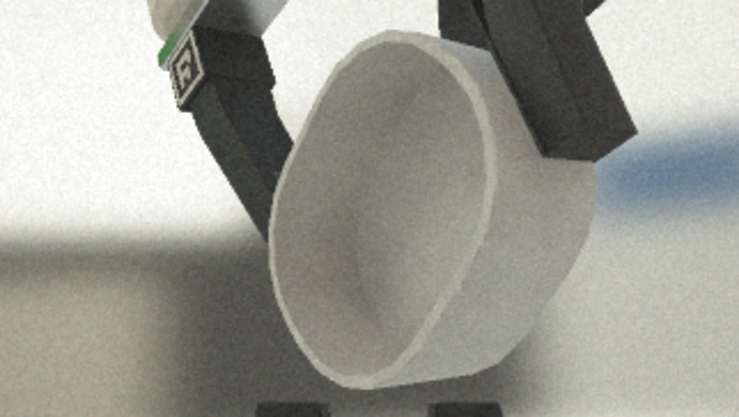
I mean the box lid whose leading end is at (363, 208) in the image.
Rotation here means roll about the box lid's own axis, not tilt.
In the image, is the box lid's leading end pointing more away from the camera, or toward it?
toward
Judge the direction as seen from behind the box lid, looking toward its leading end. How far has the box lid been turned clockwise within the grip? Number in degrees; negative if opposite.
22.7
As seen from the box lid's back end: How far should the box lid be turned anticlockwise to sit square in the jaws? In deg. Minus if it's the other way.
22.7
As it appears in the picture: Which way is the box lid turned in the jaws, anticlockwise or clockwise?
anticlockwise
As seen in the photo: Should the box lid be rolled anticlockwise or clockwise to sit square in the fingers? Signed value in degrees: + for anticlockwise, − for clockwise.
-22.7
